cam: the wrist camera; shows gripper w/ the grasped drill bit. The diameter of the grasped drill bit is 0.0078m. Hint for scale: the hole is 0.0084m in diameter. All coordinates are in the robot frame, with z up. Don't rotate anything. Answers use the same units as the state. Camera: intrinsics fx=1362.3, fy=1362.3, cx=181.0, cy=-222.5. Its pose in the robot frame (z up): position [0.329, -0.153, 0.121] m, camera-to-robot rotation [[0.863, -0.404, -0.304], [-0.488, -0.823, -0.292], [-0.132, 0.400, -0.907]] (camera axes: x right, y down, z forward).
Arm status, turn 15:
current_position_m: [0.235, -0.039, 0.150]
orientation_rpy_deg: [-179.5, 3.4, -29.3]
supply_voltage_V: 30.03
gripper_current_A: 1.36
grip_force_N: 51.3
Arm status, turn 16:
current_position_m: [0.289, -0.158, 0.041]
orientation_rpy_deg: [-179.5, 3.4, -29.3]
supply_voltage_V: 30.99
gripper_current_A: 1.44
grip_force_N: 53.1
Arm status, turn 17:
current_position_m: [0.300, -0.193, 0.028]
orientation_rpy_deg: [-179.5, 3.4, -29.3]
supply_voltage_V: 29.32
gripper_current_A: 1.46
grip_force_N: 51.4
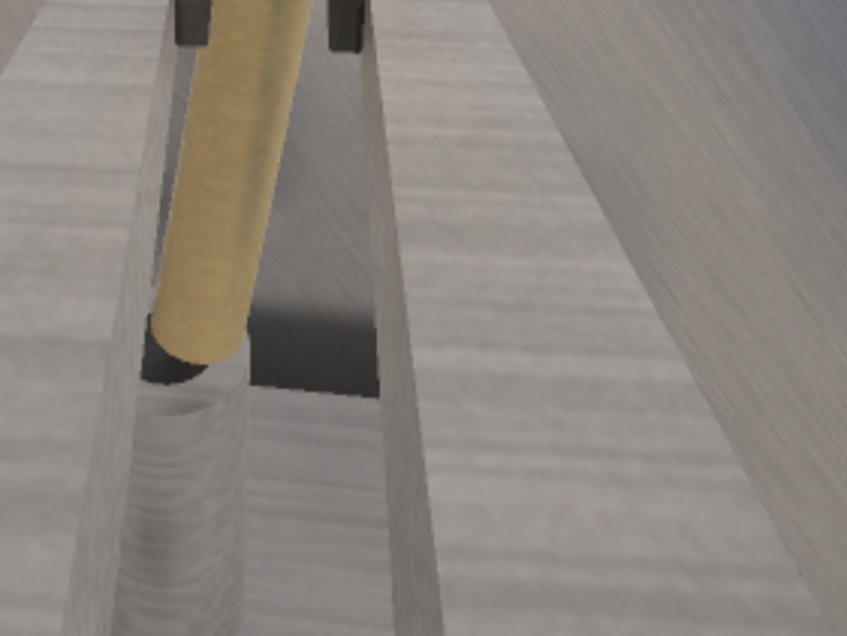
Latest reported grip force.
51.4 N

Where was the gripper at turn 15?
[0.235, -0.039, 0.150]

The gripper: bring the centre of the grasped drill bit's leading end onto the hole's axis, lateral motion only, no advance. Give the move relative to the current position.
[-0.003, 0.001, -0.004]
